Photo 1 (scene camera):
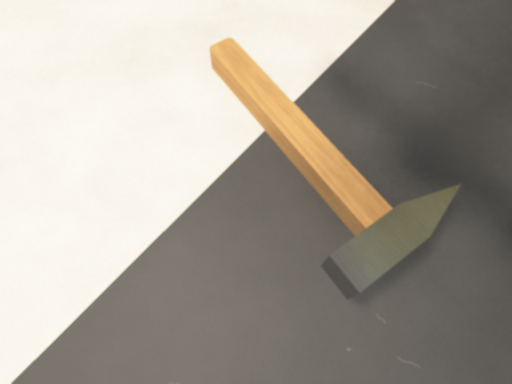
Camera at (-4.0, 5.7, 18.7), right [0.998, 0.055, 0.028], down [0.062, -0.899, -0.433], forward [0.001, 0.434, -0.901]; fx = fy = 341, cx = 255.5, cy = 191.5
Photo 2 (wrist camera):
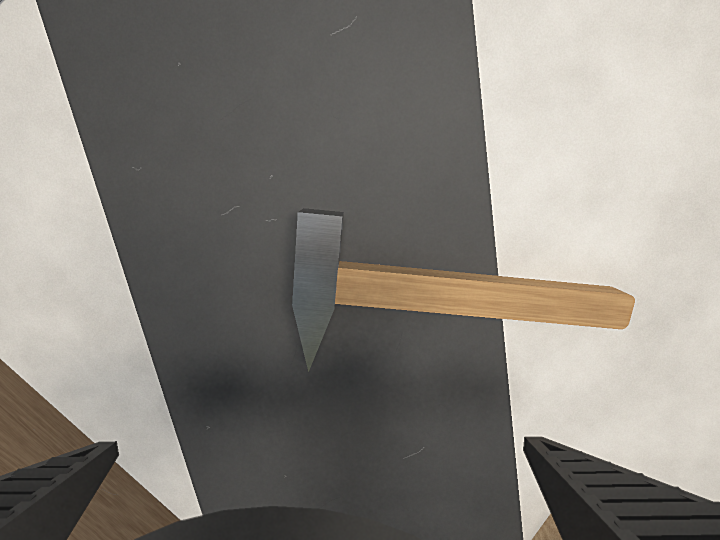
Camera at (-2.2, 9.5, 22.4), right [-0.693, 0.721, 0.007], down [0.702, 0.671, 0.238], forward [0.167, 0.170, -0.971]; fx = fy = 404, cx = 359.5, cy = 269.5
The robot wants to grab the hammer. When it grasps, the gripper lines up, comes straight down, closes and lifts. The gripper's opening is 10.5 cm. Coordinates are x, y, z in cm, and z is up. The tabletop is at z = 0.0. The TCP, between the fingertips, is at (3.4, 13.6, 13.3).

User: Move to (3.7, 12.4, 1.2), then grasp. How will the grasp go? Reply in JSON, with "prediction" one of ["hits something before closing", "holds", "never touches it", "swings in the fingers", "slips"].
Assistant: {"prediction": "hits something before closing"}

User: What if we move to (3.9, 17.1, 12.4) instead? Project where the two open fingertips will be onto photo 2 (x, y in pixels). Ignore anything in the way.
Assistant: (223, 509) and (575, 505)

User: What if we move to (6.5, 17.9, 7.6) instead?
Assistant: (235, 464) and (481, 461)

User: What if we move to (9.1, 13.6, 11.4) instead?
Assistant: (47, 519) and (369, 515)

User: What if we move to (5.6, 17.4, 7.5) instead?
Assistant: (241, 442) and (489, 439)

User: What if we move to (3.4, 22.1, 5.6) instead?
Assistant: (356, 447) and (575, 445)

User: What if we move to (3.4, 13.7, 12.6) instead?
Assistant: (136, 434) and (517, 430)
